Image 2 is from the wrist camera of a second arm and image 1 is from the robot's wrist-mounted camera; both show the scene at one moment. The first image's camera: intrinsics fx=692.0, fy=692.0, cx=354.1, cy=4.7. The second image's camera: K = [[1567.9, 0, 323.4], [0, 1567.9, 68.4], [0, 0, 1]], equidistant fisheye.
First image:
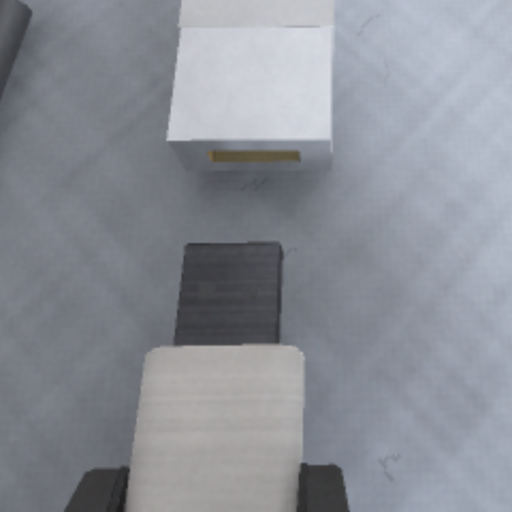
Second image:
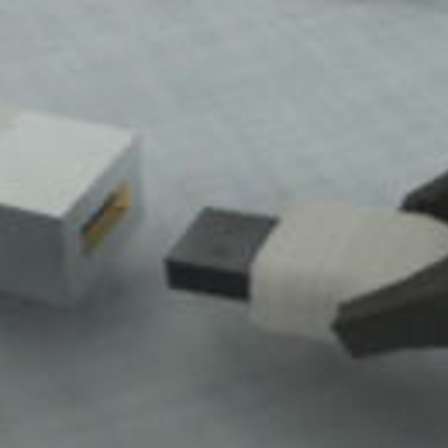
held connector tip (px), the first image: [235, 247]
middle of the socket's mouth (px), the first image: [254, 156]
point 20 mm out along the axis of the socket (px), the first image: [244, 315]
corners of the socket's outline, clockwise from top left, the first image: [206, 150], [298, 150], [300, 161], [211, 162]
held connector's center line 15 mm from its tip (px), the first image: [225, 379]
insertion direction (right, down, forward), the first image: [-0.01, -0.86, 0.50]
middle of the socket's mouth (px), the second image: [105, 219]
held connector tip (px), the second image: [185, 246]
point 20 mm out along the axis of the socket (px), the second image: [253, 251]
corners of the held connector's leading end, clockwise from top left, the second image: [203, 205], [207, 235], [167, 289], [162, 258]
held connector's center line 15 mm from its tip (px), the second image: [301, 265]
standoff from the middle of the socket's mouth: 0.012 m
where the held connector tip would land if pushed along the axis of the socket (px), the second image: [98, 227]
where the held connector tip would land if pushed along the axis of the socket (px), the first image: [241, 156]

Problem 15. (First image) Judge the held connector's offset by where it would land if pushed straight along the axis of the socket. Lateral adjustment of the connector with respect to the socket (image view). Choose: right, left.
Right

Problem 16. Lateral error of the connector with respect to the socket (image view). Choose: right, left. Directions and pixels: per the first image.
Left

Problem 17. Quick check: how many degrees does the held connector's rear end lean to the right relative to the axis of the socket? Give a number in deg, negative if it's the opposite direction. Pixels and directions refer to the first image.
-0.4

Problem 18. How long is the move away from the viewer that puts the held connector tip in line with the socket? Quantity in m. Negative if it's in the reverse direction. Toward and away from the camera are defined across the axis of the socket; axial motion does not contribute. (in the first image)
0.000

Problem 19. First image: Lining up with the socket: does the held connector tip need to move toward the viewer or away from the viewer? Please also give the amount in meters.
0.000 m

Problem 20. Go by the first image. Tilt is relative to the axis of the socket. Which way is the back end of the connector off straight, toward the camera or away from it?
Toward the camera, by 3.5°.

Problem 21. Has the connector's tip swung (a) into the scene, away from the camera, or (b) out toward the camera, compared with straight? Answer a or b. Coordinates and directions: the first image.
a

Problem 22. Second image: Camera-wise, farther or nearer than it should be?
Nearer
